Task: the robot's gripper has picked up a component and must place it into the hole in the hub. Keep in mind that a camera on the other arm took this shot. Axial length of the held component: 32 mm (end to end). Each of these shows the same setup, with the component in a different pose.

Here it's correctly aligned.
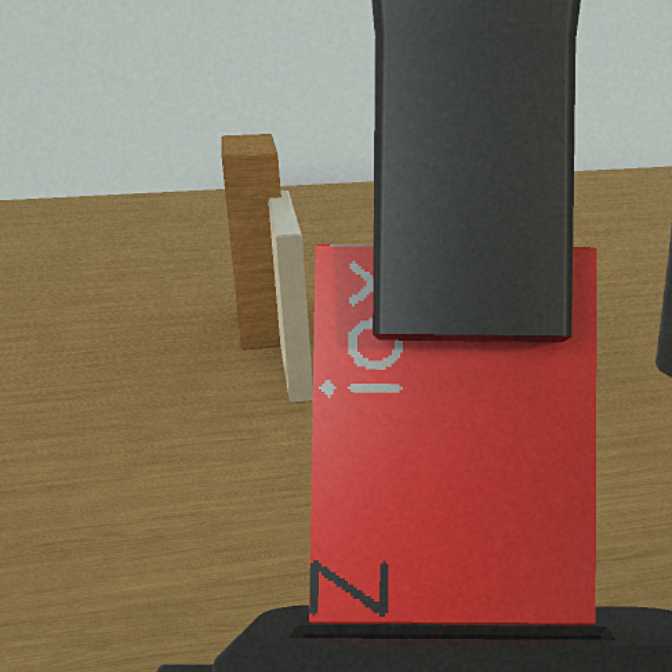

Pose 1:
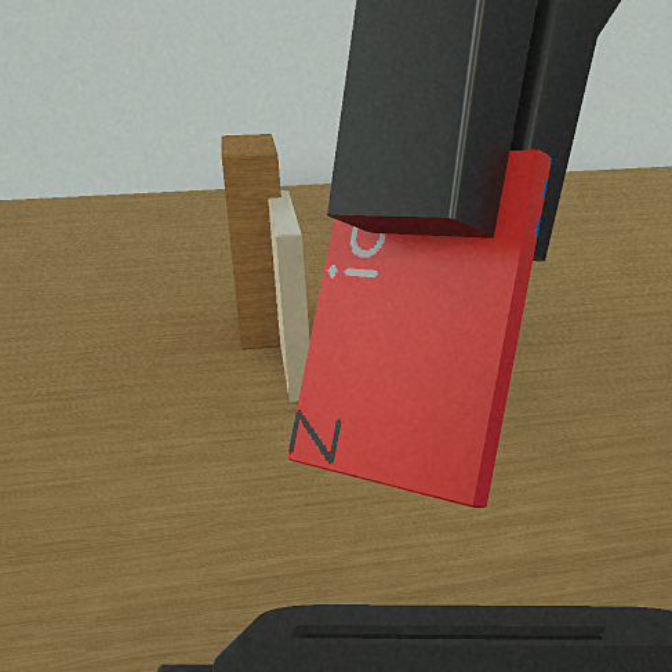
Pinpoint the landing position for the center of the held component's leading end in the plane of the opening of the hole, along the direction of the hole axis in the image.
[377, 609]

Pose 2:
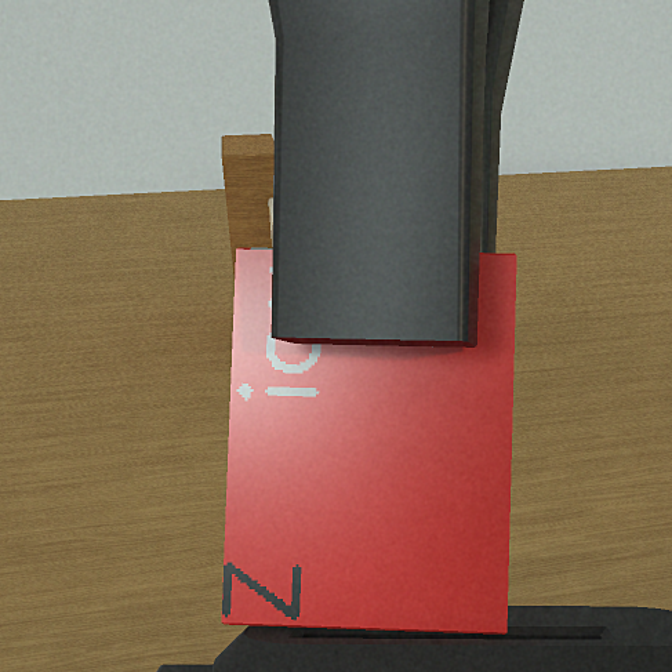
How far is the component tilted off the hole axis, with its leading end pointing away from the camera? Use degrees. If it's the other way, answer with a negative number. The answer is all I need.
0
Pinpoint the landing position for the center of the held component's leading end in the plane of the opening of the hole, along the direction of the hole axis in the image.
[365, 631]

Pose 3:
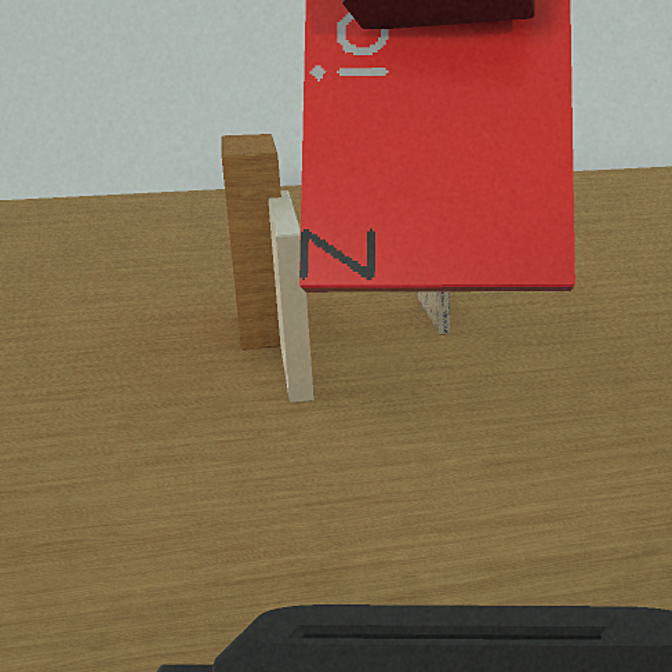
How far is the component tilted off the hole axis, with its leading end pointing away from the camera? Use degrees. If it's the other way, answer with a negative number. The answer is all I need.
-5
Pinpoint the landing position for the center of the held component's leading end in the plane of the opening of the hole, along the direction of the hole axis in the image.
[433, 627]

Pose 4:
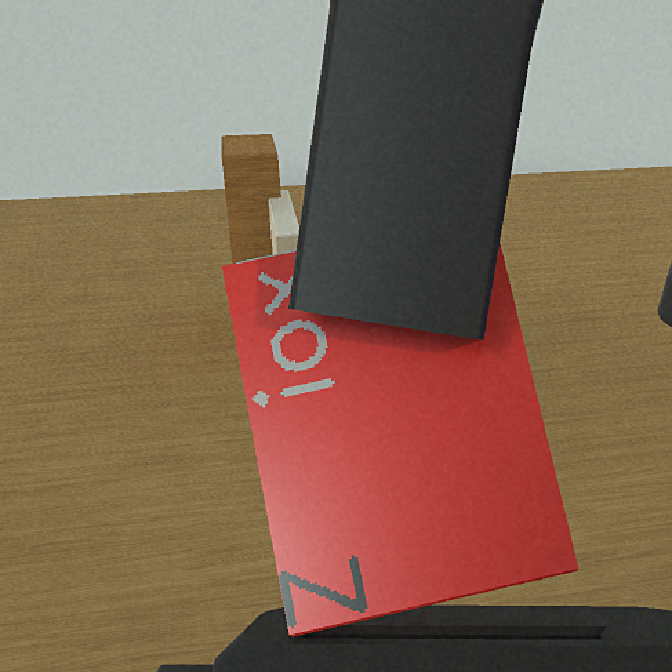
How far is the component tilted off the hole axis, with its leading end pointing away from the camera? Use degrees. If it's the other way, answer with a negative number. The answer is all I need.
-9
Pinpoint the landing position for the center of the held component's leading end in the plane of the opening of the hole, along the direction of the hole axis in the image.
[435, 639]

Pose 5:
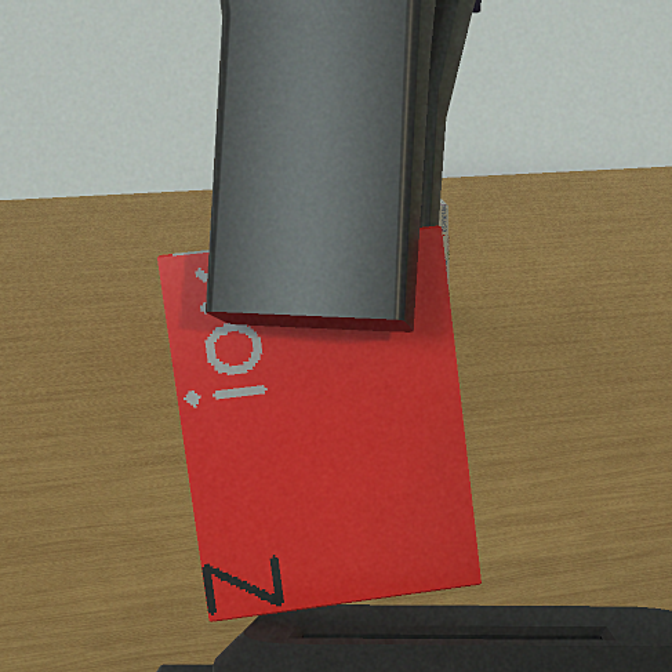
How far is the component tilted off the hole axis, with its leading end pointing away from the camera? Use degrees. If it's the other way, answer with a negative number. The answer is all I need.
8
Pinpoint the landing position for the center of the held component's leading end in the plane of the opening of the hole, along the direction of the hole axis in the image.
[347, 620]

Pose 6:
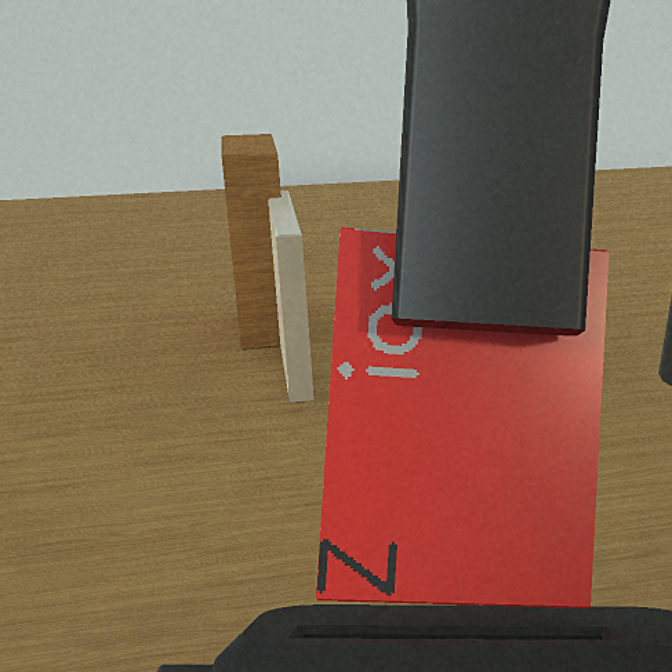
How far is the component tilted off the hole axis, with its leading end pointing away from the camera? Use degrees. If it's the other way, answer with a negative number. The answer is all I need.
0
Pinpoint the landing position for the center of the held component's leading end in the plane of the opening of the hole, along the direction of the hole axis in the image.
[454, 625]

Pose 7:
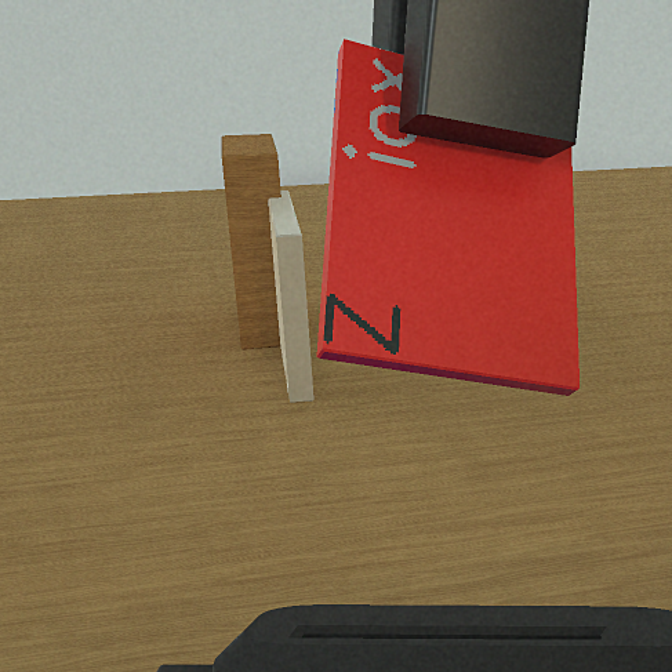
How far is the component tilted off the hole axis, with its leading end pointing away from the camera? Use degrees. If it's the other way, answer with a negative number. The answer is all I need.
-18
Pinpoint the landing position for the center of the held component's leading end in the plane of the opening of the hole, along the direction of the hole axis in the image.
[450, 626]
